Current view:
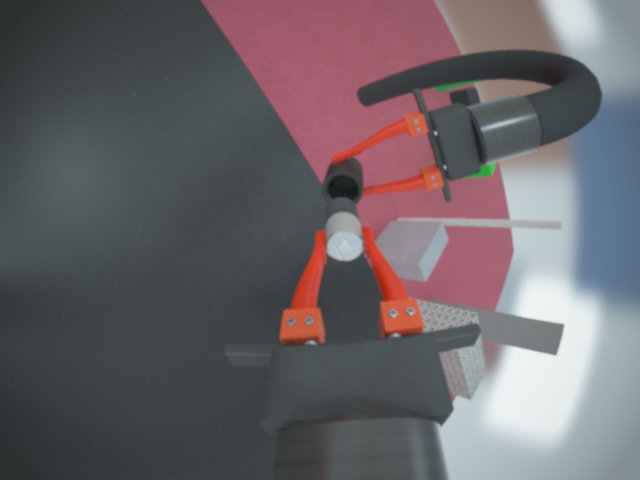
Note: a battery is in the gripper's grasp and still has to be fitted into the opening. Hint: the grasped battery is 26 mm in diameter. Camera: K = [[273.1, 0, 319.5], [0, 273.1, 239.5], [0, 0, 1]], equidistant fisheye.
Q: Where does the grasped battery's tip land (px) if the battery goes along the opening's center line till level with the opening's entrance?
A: (343, 198)

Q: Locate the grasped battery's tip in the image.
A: (341, 211)

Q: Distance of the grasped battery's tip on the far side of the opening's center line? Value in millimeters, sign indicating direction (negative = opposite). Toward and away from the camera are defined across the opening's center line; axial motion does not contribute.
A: 7.0

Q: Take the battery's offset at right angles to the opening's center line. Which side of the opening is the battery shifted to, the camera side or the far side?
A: The far side, 7.0 mm.

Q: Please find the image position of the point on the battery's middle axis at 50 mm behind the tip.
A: (344, 246)

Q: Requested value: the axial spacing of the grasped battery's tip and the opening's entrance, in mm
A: 24.3 mm

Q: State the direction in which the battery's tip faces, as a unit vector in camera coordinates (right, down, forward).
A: [0.02, -0.56, 0.83]

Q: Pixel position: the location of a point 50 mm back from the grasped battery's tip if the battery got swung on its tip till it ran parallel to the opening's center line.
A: (335, 247)

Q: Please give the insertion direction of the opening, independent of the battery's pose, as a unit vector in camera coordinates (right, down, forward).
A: [0.15, -0.57, 0.81]

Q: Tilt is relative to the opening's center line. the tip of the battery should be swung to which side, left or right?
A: right

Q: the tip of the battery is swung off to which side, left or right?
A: left

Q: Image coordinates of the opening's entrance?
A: (342, 190)
